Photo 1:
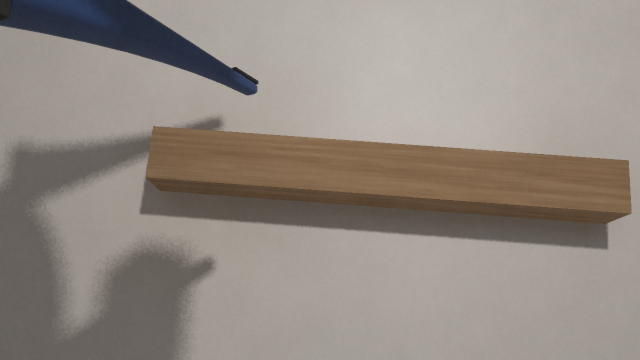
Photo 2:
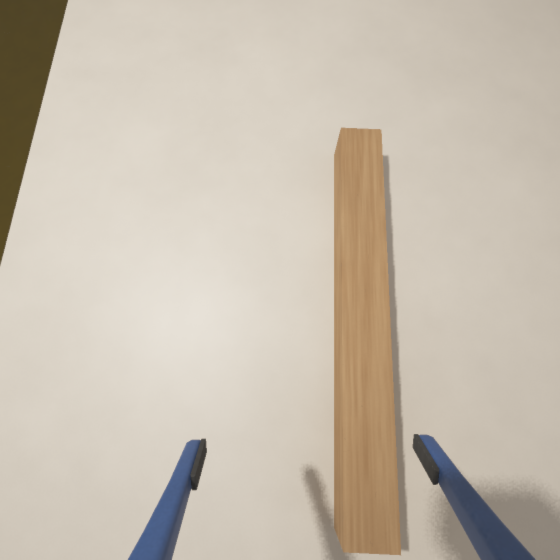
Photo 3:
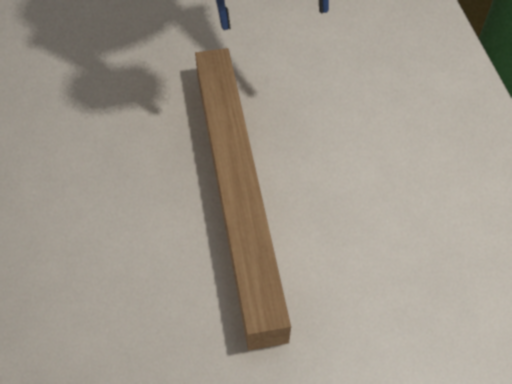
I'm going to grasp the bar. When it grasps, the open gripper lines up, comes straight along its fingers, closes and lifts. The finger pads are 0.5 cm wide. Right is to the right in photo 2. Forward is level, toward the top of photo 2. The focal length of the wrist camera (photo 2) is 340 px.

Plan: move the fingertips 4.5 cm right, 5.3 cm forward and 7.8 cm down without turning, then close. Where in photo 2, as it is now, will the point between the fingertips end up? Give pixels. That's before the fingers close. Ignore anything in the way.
[373, 317]

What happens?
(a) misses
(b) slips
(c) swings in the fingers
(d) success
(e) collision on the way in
a

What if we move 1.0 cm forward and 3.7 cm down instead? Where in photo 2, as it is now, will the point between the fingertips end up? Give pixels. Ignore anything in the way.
[301, 401]

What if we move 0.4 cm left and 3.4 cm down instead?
[291, 427]

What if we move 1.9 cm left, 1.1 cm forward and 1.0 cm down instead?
[250, 403]

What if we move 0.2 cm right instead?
[317, 442]

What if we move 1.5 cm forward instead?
[308, 390]

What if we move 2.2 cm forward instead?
[308, 368]

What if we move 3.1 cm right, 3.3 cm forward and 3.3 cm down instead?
[372, 346]
